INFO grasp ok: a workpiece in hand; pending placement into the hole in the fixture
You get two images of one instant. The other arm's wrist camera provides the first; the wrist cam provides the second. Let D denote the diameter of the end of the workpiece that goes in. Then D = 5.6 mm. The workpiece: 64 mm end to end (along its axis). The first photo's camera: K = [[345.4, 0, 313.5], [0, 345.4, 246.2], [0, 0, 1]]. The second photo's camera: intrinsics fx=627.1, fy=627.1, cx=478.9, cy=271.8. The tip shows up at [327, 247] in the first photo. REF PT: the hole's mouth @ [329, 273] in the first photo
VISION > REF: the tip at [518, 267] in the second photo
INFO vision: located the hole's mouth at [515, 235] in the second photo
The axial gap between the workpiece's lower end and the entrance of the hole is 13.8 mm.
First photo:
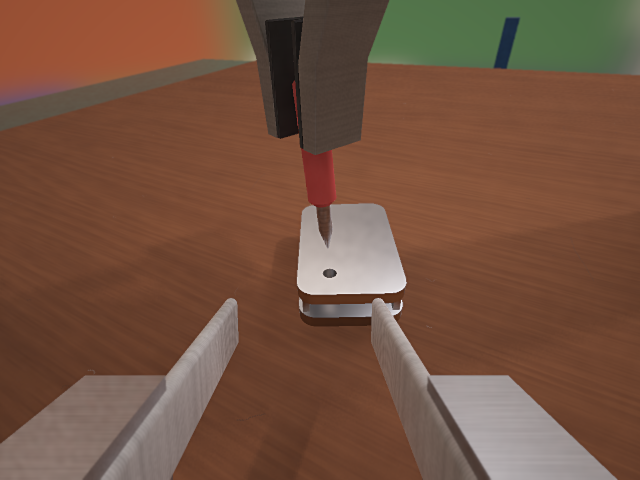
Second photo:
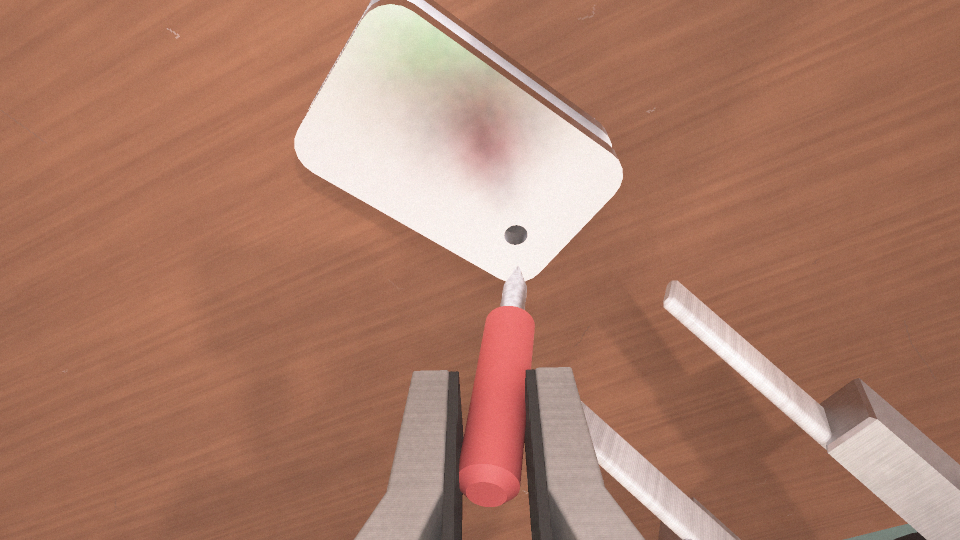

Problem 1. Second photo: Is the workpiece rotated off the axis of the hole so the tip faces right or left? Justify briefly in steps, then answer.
Tip at [518, 267]
50 mm back along its center line: [495, 427]
If it were straight, that would be at [537, 429]
The difference has a component of 40.6 px left
At about 5.49 px/mm, that's 40.6 / 5.49 = 7.4 mm
Its rear end leans asin(7.4 / 50) = 9° that way, so its tip points right
Answer: Right

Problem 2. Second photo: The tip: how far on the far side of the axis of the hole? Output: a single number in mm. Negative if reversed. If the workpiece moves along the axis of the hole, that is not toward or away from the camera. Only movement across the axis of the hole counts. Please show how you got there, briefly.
The second photo: tip at [518, 267], hole at [515, 235]
The first photo: tip at [327, 247], hole at [329, 273]
Let g be the gap along the axis, d the offset away from the second photo's camera, and s the offset to the right in the second photo
s ≈ -0.4 mm
In the second photo it looks 8.0 mm out along the axis: 0.55 g + 0.83 d = 8.0
In the first photo it looks 10.4 mm out along the axis: 0.75 g - 0.46 d - 0.47 s = 10.4
Solving: g = 13.9 mm, d = 0.4 mm
Answer: 0.4

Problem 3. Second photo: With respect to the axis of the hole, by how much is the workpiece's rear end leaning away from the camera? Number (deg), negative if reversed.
-1
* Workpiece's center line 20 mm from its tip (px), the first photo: [322, 202]
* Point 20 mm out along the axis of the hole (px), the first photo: [329, 235]
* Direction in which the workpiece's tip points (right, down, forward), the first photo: [0.12, 0.86, 0.49]
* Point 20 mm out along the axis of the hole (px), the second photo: [521, 281]
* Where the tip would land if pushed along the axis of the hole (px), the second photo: [514, 236]
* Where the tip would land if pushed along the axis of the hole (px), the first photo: [328, 273]

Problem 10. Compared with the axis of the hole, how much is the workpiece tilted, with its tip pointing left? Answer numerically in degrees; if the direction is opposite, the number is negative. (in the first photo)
-5
